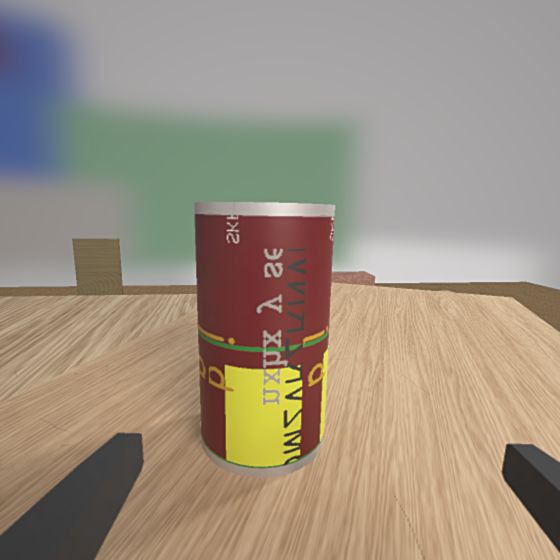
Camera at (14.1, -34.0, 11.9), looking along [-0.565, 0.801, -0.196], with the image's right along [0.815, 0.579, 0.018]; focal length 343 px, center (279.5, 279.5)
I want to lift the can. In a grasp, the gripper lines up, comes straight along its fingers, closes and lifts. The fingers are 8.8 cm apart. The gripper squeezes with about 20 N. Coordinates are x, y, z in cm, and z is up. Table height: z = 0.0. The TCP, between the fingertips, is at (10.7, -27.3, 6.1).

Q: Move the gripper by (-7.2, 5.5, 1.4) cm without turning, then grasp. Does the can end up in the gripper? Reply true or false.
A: true

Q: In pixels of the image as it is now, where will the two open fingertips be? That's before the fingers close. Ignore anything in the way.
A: (156, 301) and (338, 305)

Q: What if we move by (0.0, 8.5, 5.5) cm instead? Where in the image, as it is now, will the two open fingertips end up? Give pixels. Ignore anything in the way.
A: (319, 219) and (534, 223)
